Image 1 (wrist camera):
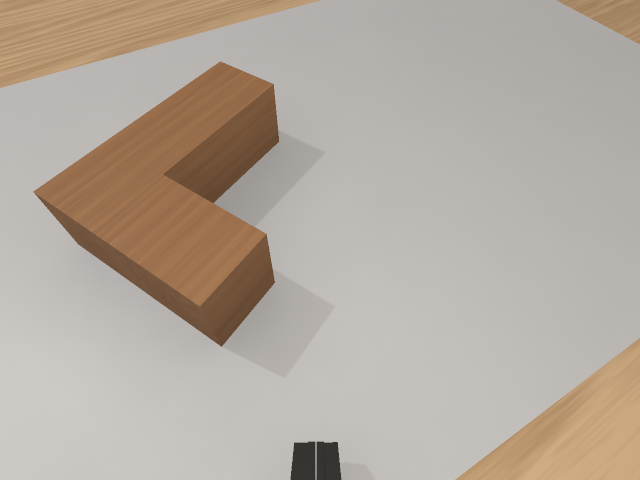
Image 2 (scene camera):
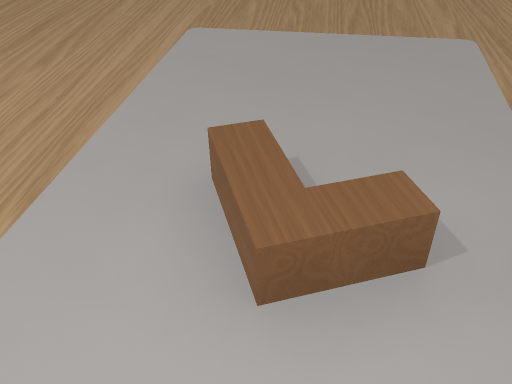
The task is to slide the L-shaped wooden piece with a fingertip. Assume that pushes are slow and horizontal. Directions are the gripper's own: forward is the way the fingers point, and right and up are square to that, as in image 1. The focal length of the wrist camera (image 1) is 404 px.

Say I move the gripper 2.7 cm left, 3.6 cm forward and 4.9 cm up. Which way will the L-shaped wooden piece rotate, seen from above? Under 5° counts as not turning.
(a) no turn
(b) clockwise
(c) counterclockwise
a

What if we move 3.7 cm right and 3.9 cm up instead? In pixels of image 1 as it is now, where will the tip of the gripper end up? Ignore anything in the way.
[454, 318]

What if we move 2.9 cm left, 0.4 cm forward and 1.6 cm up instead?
[212, 396]

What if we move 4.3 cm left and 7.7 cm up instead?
[152, 177]

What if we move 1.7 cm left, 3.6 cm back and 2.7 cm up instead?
[219, 431]
